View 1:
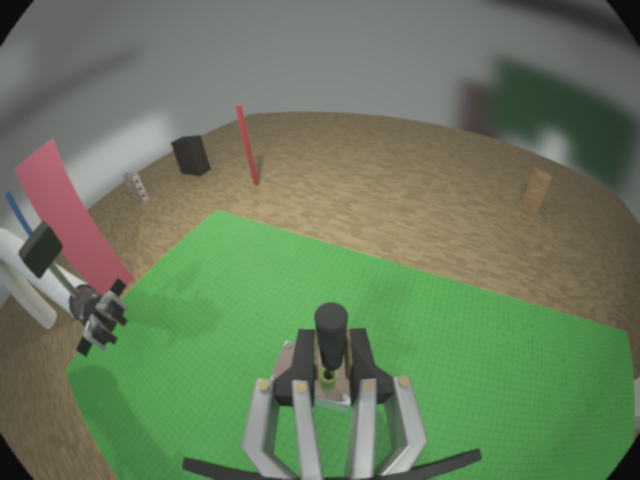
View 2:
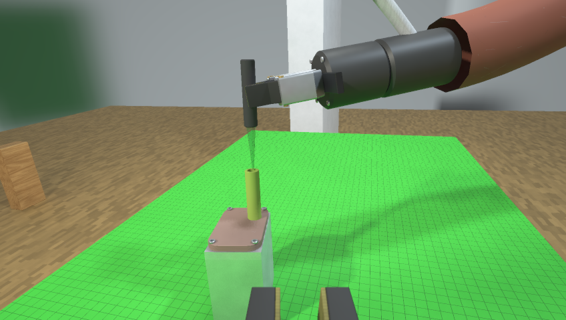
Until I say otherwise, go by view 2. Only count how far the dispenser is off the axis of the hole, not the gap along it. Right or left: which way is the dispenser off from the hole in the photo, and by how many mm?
Right, 1.4 mm
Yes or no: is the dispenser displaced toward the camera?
No
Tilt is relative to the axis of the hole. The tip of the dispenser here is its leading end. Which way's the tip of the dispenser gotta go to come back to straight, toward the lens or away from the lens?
Toward
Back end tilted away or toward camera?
toward
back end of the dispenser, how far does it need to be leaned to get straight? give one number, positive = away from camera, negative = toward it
+2.8°
